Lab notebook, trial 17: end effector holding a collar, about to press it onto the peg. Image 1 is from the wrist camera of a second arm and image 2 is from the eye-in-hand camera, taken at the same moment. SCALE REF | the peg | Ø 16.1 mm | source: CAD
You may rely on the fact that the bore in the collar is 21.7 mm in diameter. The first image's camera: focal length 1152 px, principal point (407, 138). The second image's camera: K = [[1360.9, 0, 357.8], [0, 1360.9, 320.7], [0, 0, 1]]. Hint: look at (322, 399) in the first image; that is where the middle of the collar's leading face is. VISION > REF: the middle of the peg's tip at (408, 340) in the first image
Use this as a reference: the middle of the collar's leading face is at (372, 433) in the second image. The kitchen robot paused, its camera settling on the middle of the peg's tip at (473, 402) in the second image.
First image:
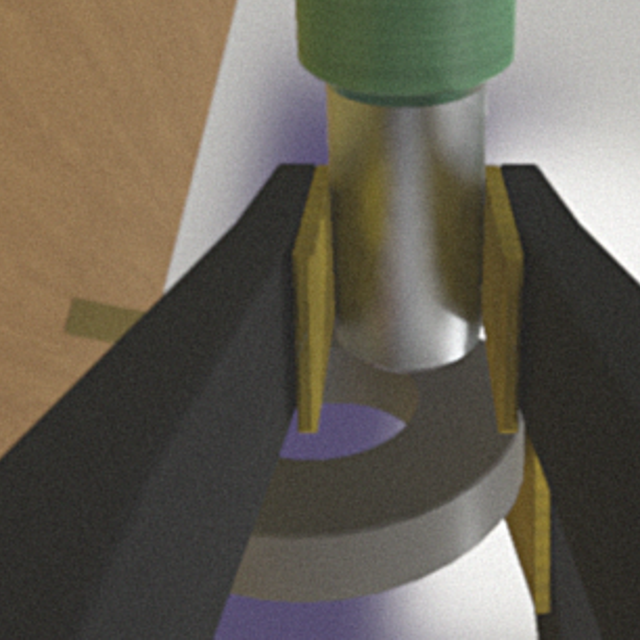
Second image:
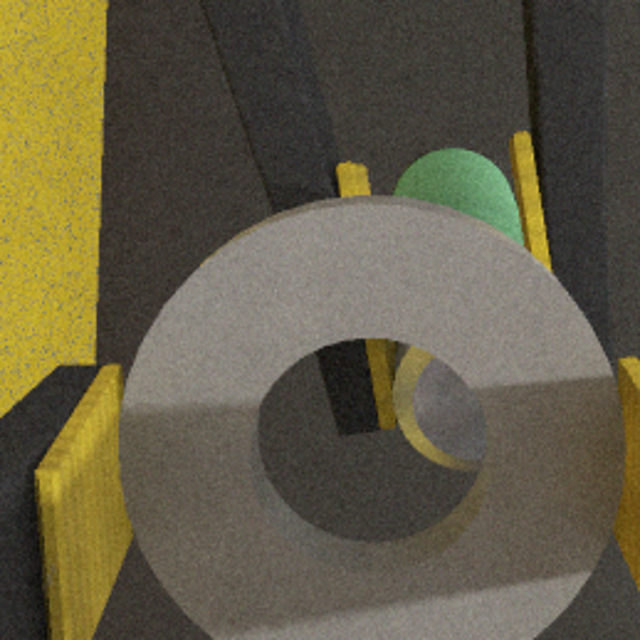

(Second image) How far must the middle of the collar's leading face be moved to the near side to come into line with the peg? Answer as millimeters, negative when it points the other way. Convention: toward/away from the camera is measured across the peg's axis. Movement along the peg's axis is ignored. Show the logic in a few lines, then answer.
The second image: leading end at (372, 433), peg at (473, 402)
The first image: leading end at (322, 399), peg at (408, 340)
Let g be the gap along the axis, d the offset away from the second image's camera, and s the offset to the right in the second image
s ≈ -9.8 mm
In the second image it looks 1.9 mm out along the axis: 0.32 g + 0.94 d + 0.11 s = 1.9
In the first image it looks 6.4 mm out along the axis: 0.82 g - 0.56 d - 0.09 s = 6.4
Solving: g = 7.2 mm, d = 0.7 mm
=> +0.7
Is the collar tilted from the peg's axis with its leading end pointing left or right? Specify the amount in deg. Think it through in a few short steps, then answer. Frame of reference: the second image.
Leading end at (372, 433)
10 mm back along its center line: (369, 464)
If it were straight, that would be at (367, 471)
The difference has a component of 2.0 px right
At about 11.46 px/mm, that's 2.0 / 11.46 = 0.2 mm
Its tail end leans asin(0.2 / 10) = 1° that way, so its leading end points left
=> left, 1°
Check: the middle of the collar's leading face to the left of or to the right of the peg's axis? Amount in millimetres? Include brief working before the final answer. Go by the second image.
Leading end at (372, 433), peg at (473, 402)
Gap along the axis ≈ 7.2 mm
Pushed straight on, it lands at (374, 408)
Its miss has a component of 98.6 px left
Scale that way ≈ 10.09 px/mm
Offset = 98.6 / 10.09 = 9.8 mm
=> left, 9.8 mm
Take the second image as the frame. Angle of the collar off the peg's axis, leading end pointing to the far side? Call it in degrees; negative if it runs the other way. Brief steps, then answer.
Leading end at (372, 433)
10 mm back along its center line: (369, 464)
If it were straight, that would be at (367, 471)
The difference has a component of 7.1 px to the near side
At about 10.76 px/mm, that's 7.1 / 10.76 = 0.7 mm
Its tail end leans asin(0.7 / 10) = 4° that way, so its leading end points to the far side
=> +4
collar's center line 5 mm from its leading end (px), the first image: (325, 436)
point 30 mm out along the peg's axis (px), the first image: (410, 546)
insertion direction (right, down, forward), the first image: [-0.01, -0.91, -0.42]
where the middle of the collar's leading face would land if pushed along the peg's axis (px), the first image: (319, 346)
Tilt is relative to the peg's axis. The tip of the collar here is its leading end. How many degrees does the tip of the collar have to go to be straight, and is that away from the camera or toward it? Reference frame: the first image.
4°, toward the camera
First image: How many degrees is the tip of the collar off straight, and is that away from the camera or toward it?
4°, away from the camera
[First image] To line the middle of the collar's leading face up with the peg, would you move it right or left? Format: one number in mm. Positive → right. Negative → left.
+9.8
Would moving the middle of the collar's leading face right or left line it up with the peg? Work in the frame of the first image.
right
